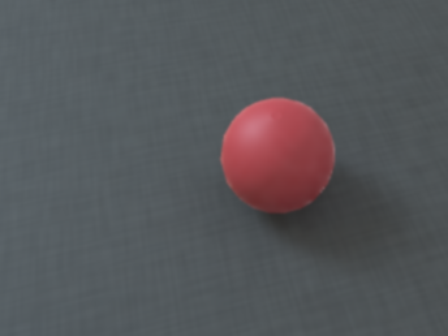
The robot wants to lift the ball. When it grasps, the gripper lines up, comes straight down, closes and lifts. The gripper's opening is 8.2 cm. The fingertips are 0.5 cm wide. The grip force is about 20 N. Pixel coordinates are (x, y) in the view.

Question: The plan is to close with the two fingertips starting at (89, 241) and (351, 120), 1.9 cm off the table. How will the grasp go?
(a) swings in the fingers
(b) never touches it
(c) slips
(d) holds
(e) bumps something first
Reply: d
